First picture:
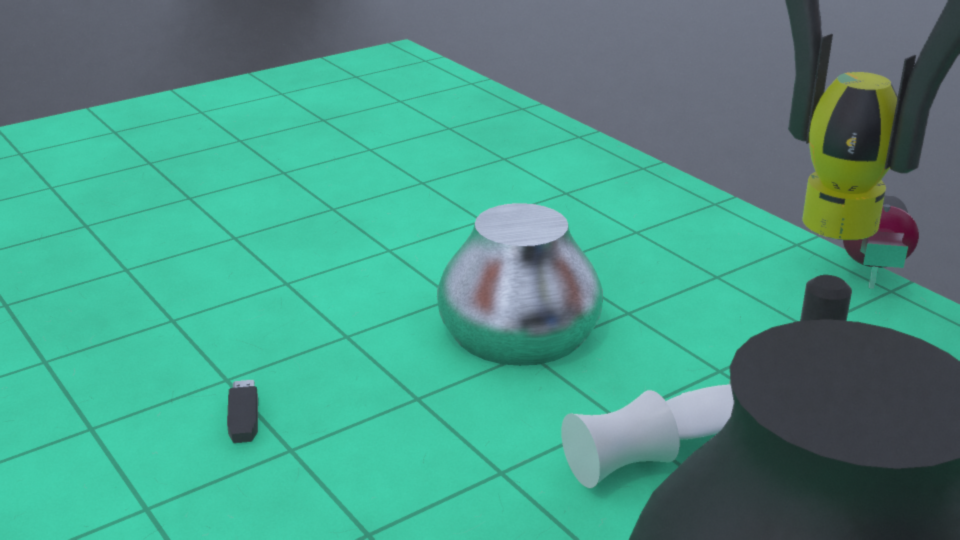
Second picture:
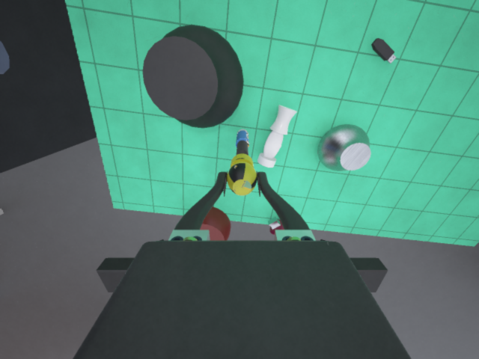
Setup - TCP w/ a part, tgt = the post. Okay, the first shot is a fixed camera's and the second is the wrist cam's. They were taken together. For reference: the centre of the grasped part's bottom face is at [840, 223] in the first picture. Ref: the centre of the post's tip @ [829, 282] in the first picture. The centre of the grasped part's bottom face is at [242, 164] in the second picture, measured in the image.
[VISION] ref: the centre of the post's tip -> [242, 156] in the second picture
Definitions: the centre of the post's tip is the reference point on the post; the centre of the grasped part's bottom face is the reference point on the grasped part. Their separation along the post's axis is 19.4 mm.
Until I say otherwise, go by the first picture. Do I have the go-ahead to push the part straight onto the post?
Yes. It's lined up and straight, so guide it straight on.
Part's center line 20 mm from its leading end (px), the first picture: [850, 158]
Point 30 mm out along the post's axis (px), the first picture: [846, 189]
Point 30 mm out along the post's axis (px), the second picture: [242, 169]
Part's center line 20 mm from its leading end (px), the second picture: [242, 173]
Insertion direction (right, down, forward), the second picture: [0.01, -0.45, 0.89]
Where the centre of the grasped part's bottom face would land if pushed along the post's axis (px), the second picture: [242, 156]
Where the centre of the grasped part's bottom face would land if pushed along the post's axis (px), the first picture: [829, 282]
